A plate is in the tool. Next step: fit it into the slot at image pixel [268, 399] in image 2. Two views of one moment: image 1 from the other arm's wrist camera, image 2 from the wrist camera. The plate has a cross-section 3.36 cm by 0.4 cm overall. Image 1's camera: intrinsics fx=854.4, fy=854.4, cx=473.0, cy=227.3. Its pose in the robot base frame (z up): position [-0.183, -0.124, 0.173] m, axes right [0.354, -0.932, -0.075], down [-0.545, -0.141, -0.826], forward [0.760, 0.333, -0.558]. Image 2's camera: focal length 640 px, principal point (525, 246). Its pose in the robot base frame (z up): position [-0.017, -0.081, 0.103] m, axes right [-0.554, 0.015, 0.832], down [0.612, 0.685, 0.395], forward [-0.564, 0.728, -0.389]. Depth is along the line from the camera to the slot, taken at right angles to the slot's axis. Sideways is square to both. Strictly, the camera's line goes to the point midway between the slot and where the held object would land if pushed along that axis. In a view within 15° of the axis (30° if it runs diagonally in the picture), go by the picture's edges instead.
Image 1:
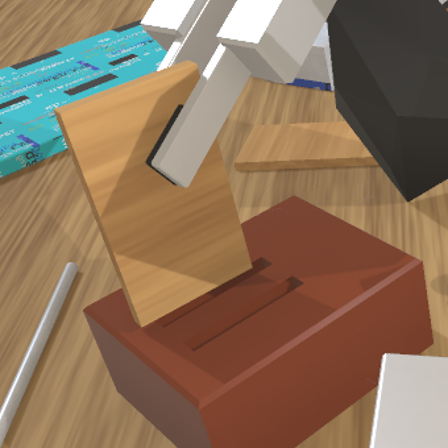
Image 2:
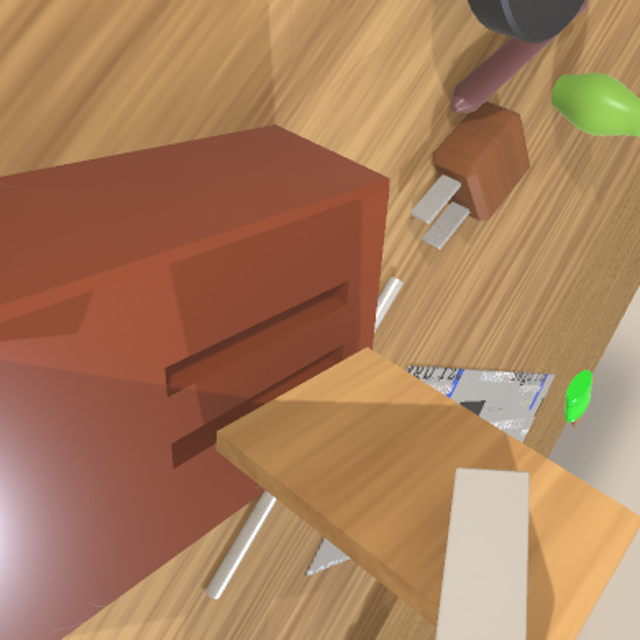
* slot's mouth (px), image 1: (214, 290)
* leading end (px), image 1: (195, 293)
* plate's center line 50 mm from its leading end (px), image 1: (142, 130)
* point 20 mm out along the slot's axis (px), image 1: (196, 230)
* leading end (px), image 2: (299, 392)
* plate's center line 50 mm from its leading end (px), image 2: (529, 552)
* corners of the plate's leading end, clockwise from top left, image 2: (215, 431), (366, 346), (364, 362), (215, 449)
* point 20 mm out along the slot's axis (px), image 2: (350, 459)
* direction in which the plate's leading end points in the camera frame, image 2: [-0.83, -0.39, 0.39]
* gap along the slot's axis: 0.0019 m
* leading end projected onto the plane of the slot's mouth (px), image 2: (292, 387)
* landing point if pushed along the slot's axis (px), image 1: (197, 299)

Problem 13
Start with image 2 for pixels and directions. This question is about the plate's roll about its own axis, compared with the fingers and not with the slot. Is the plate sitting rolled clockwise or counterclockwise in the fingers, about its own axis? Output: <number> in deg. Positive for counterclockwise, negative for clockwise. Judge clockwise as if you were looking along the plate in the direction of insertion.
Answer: -16

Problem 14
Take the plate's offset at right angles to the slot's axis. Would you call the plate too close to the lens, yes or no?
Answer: No

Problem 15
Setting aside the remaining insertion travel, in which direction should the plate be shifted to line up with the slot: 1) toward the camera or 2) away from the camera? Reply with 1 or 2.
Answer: 1

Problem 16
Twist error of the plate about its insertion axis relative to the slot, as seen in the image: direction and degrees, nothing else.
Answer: clockwise 3°

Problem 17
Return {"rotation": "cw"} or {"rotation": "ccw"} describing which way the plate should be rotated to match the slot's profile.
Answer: {"rotation": "ccw"}

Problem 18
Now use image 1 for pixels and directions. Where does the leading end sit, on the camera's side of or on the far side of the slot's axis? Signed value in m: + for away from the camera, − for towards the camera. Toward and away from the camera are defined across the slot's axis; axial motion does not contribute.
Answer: -0.0015

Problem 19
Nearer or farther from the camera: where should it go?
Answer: farther

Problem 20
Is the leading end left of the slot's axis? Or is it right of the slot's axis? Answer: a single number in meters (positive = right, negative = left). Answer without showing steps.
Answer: -0.0050

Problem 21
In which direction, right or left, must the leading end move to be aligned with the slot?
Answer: right
